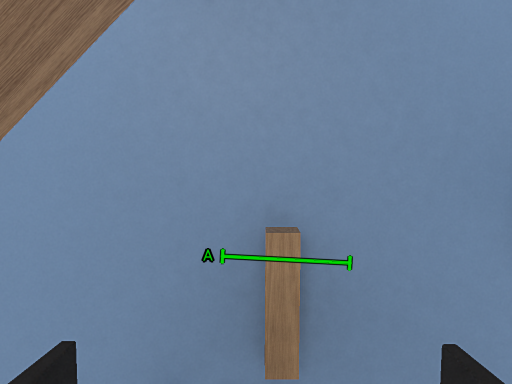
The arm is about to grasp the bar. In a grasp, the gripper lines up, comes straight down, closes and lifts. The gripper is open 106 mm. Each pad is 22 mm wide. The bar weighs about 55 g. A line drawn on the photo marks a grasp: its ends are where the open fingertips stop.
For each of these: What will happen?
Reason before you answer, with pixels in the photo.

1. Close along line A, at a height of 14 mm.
Open fingertips: (222, 256) and (349, 263)
Way in: clear.
The fingers overlap it by 13 mm from their tips.
Width at the pads: 26 mm
Once gripped, the pads press on it head-on.
Weight: about 55 g
Center of mass: (281, 300), 36 mm horizontally from the middle of where it's gripped
The pads can hold that.
Answer: It's held firmly, and lifts cleanly.
